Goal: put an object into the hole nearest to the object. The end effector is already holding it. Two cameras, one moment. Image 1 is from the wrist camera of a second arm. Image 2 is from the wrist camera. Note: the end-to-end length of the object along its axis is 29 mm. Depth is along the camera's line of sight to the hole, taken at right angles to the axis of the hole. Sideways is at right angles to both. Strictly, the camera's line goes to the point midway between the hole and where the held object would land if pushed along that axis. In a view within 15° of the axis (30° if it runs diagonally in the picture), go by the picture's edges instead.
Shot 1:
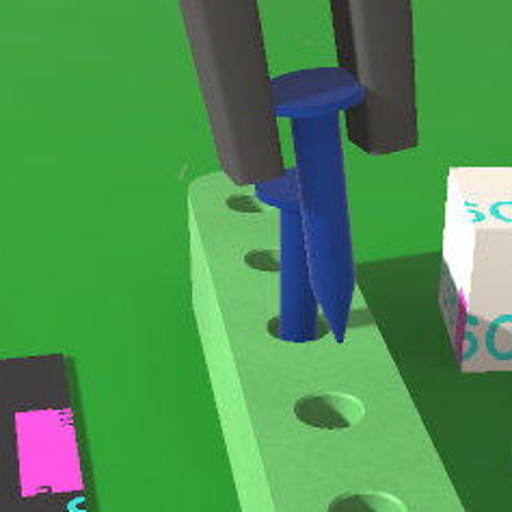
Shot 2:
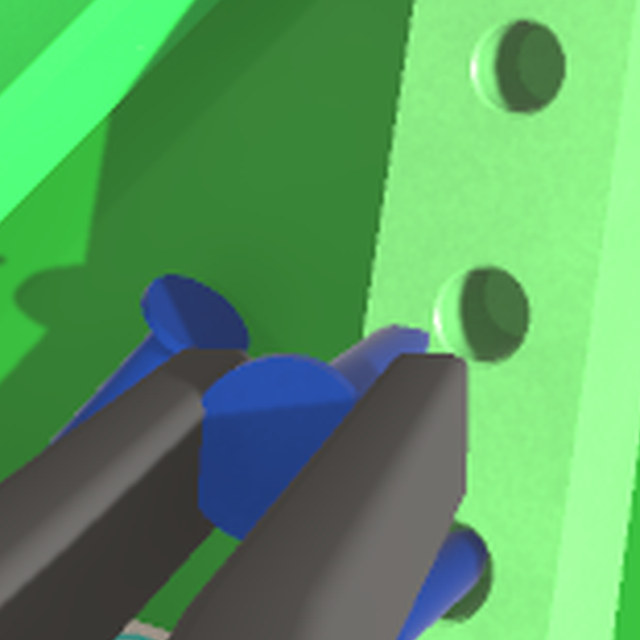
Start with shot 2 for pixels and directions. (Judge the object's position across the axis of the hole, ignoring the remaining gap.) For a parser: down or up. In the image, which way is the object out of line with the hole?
up

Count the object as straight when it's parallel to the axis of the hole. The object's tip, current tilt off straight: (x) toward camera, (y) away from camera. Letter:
y

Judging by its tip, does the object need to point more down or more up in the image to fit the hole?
down

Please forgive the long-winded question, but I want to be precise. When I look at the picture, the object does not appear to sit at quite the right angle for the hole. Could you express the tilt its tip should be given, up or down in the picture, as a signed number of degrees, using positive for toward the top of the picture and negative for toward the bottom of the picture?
-4°

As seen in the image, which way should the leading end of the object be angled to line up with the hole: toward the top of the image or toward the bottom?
bottom

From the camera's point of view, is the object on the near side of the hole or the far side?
The far side.

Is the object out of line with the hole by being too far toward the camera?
No

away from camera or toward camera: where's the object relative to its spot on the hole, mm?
away from camera, 0.7 mm
